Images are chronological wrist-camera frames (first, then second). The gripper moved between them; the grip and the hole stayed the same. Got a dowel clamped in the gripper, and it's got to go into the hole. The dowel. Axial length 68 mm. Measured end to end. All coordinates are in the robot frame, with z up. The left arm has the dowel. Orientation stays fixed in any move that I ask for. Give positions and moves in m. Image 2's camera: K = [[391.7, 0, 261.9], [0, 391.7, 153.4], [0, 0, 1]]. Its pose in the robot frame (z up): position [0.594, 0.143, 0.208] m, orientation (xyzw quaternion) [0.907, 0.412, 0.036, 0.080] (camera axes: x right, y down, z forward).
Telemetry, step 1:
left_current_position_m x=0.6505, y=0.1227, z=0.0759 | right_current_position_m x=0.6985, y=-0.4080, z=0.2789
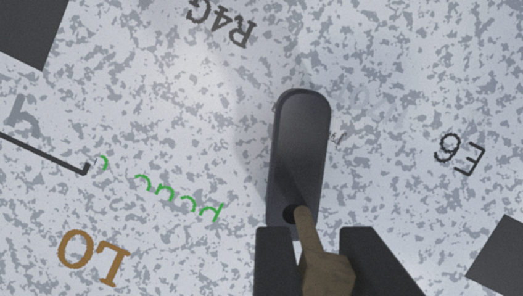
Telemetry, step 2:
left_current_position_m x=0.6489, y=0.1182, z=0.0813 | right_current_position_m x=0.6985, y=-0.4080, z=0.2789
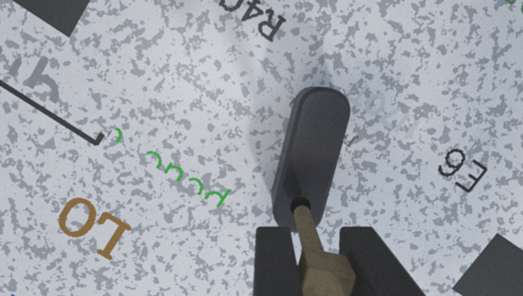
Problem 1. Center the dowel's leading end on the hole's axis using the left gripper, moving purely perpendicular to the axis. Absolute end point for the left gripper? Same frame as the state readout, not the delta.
x=0.6484, y=0.1187, z=0.0813
